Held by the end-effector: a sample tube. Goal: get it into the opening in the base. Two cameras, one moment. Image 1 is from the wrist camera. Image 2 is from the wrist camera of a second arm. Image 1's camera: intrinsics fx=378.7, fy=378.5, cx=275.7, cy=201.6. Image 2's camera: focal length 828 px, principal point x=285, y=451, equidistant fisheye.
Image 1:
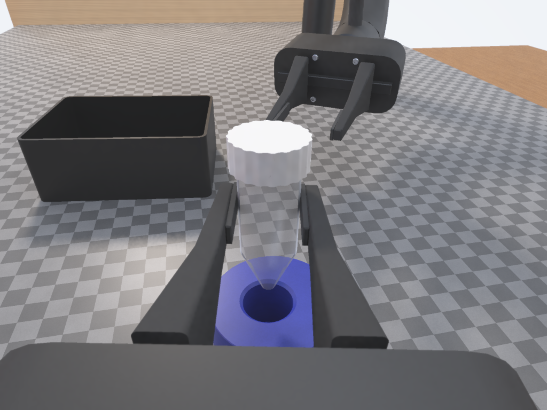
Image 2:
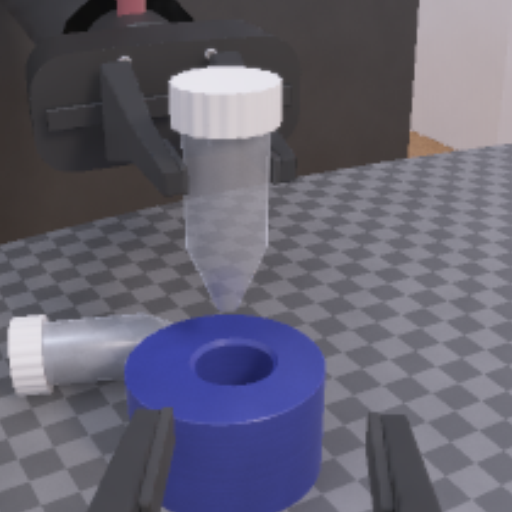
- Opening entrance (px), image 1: x=268, y=299
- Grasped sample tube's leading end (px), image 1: x=268, y=284
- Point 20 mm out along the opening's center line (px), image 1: x=268, y=271
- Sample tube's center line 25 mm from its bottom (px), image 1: x=268, y=244
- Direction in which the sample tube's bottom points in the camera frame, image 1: [-0.02, 0.85, 0.53]
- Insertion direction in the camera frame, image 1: [-0.02, 0.83, 0.56]
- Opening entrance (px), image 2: x=233, y=360
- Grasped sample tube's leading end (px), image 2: x=227, y=307
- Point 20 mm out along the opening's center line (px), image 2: x=232, y=308
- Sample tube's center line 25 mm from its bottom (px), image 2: x=226, y=239
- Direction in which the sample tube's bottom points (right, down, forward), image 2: [-0.03, 0.76, 0.65]
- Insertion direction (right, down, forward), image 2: [-0.01, 0.78, 0.63]
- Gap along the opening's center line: 17 mm
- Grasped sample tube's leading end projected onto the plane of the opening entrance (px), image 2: x=228, y=351
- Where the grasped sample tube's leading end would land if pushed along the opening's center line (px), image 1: x=268, y=308

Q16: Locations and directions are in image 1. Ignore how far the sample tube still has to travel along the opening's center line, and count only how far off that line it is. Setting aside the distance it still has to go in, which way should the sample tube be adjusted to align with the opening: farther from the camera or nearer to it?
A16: Farther

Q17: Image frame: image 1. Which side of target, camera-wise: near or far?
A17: Near.

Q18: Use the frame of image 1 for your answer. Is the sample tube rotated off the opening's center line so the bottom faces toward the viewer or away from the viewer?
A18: Toward
